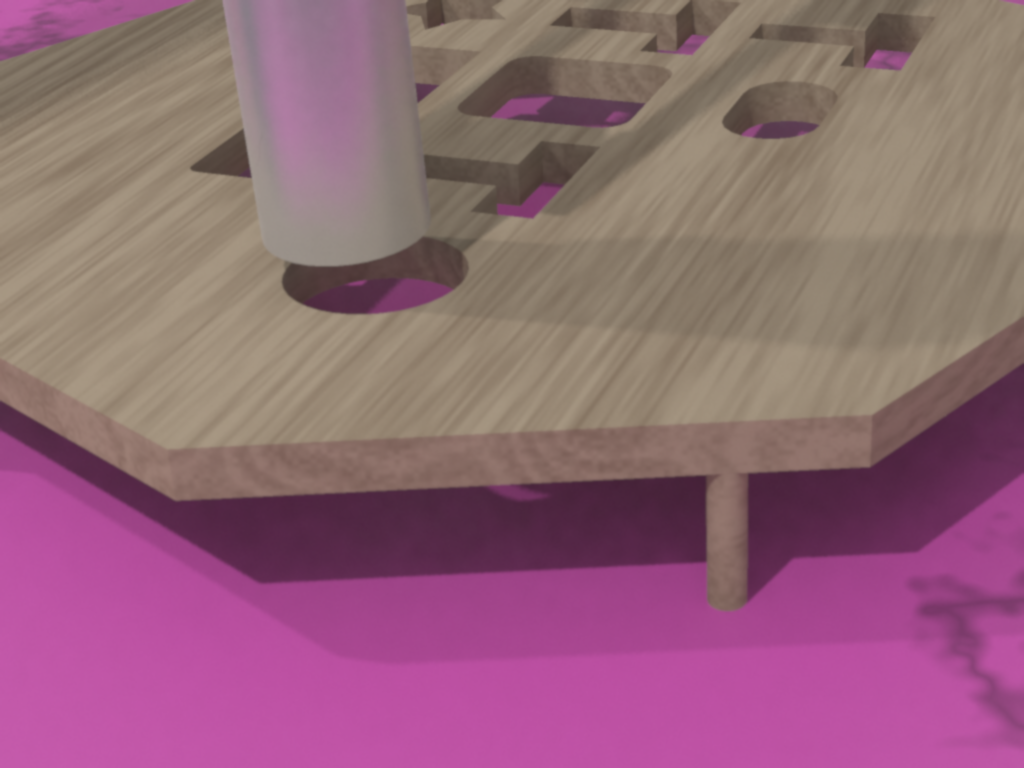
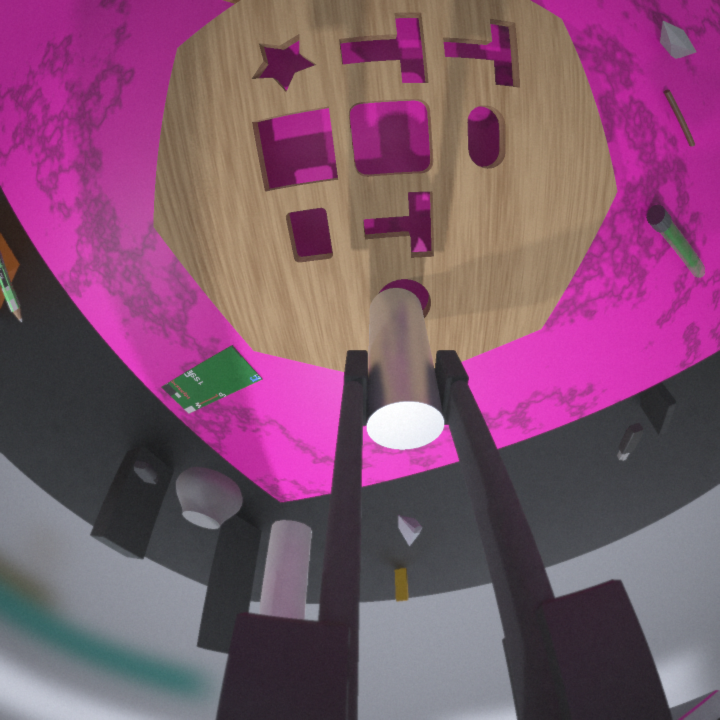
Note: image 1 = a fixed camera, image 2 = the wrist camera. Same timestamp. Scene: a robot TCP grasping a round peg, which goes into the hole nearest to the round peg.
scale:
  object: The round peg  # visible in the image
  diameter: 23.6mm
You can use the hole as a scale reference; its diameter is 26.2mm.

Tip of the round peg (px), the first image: (346, 227)
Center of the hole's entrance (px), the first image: (375, 272)
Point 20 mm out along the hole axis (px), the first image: (362, 138)
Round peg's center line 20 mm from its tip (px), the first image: (327, 92)
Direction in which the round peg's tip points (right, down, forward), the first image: [0.08, 0.86, 0.50]
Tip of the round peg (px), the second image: (395, 310)
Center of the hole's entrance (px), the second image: (403, 304)
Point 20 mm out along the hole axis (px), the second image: (407, 327)
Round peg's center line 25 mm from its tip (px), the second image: (398, 345)
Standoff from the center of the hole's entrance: 6.2 mm
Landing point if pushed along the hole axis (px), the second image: (394, 304)
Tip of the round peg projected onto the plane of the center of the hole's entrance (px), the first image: (350, 267)

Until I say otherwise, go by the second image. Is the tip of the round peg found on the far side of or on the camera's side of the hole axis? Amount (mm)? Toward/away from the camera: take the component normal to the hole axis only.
0.8 mm to the camera's side

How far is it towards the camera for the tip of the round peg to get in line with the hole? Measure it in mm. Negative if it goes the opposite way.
-0.8

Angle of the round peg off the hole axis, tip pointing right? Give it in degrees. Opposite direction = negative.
1

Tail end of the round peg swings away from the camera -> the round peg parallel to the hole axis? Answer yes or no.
No

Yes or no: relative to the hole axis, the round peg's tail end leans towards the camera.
No
